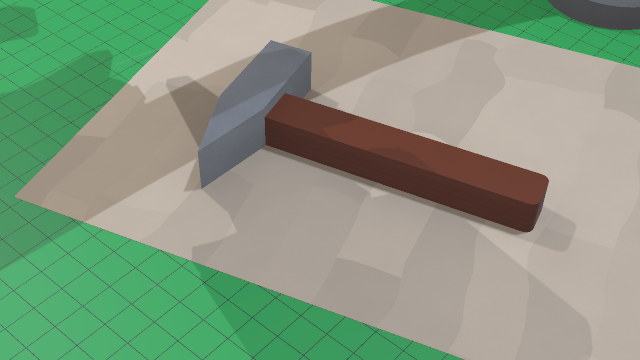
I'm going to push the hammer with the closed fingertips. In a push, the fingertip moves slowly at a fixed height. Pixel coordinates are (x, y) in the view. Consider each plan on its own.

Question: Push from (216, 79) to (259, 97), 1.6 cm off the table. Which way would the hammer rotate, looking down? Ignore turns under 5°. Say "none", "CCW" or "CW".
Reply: none

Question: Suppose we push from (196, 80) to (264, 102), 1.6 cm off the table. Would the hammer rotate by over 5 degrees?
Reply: No.

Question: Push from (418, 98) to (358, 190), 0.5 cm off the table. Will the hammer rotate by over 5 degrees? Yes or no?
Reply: Yes

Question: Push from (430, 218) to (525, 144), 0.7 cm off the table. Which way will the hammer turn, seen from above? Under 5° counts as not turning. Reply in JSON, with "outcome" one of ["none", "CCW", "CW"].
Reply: {"outcome": "CCW"}

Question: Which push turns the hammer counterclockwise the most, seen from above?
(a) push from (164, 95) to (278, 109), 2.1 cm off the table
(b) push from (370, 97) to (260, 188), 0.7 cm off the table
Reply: (a)

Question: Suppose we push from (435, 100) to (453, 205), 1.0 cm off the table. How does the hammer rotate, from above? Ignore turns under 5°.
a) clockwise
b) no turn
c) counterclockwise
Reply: a

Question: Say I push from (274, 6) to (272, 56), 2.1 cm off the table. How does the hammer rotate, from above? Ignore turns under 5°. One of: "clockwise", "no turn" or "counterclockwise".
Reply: no turn

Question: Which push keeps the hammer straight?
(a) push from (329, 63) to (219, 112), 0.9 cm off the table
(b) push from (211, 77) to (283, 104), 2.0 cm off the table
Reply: (b)
